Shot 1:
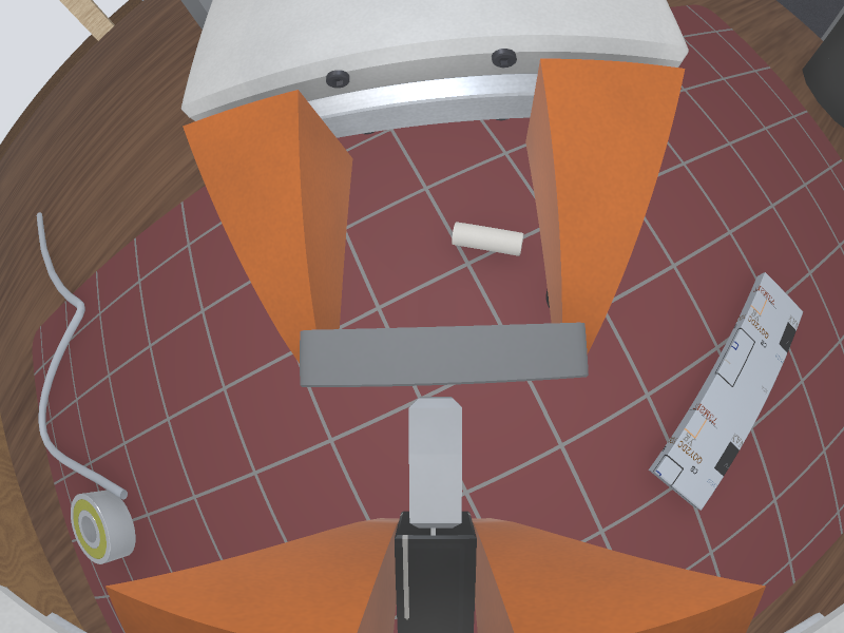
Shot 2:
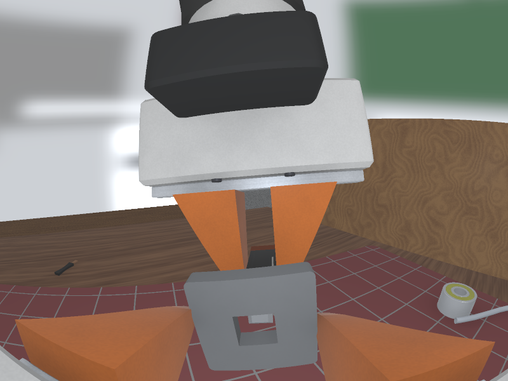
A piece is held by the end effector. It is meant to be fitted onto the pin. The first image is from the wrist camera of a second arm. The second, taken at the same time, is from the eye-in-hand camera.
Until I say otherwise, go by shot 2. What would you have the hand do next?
Roll the piece 2 degrees clockwise, as seen from its rear end. Then guide it straight on.

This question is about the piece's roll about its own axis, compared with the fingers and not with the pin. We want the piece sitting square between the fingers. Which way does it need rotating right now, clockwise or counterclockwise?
It needs rotating clockwise, by 10°.

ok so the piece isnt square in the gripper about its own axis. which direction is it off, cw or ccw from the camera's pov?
ccw
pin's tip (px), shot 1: (435,397)
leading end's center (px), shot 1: (440,384)
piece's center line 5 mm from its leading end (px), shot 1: (439,358)
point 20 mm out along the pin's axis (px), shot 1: (435,298)
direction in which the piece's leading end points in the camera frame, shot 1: [0.03, 0.99, -0.16]
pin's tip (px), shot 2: (259,316)
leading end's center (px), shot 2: (256,317)
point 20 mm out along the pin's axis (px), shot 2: (256,349)
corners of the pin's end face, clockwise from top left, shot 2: (250,309), (267,309), (268,322), (252,322)
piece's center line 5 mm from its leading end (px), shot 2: (256,325)
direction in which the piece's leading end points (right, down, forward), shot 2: [0.00, -0.11, 0.99]
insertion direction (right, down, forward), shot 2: [0.04, -0.10, 0.99]
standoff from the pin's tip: 2.7 mm
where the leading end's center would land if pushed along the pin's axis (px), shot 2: (256,313)
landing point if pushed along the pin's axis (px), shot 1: (440,397)

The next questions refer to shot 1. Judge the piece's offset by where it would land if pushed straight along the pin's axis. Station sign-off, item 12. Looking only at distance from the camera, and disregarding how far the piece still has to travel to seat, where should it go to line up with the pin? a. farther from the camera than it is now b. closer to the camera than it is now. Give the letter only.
a

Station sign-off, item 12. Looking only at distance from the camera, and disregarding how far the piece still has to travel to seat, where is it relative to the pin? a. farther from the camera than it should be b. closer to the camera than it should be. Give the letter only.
b
